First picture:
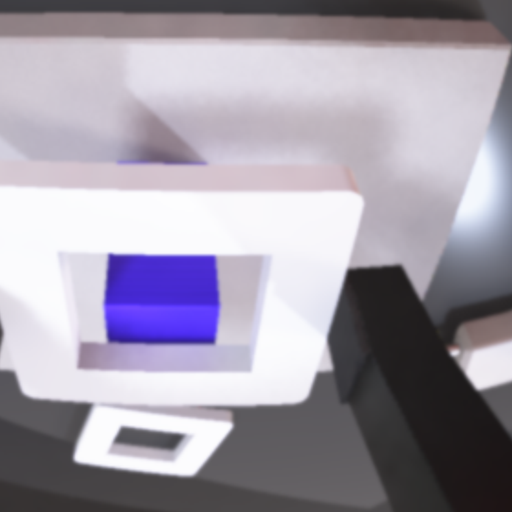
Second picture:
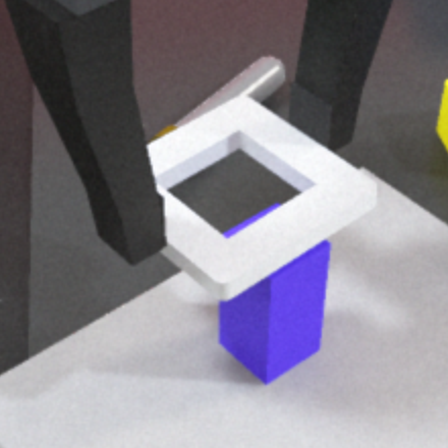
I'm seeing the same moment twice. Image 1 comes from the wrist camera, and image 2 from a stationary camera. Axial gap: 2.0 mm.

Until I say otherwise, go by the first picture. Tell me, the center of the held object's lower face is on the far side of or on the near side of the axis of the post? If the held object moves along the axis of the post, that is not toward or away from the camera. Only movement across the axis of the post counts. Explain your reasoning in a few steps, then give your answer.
The first picture: leading end at [165, 290], post at [161, 339]
The second picture: leading end at [234, 200], post at [274, 240]
Let g be the gap along the axis, d the offset away from the first picture's camera, and s the offset to the right in the first picture
s ≈ 0.6 mm
In the first picture it looks -8.0 mm out along the axis: 0.81 g + 0.58 d = -8.0
In the second picture it looks 9.8 mm out along the axis: 0.74 g - 0.49 d + 0.47 s = 9.8
Solving: g = 1.9 mm, d = -16.5 mm
So: Near side
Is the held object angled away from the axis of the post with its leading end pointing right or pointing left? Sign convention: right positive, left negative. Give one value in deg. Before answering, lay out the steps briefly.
Leading end at [165, 290]
10 mm back along its center line: [163, 339]
If it were straight, that would be at [165, 340]
The difference has a component of 1.6 px left
At about 6.64 px/mm, that's 1.6 / 6.64 = 0.2 mm
Its rear end leans asin(0.2 / 10) = 1° that way, so its leading end points right
So: 1
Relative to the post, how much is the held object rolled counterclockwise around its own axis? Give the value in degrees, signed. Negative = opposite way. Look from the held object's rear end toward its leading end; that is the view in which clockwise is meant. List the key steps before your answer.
Across its leading end, its midline runs from [5, 283] to [325, 289]
Matched to the post, that would run from [5, 282] to [325, 290]
So it's rolled about 1° counterclockwise
So: 1
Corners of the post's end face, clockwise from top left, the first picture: [103, 305], [220, 305], [212, 368], [109, 367]
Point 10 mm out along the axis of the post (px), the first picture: [161, 384]
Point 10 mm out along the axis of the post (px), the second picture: [276, 210]
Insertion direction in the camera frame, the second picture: [0.01, 0.66, 0.75]
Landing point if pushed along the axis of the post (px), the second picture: [233, 206]
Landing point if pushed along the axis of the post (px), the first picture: [165, 281]
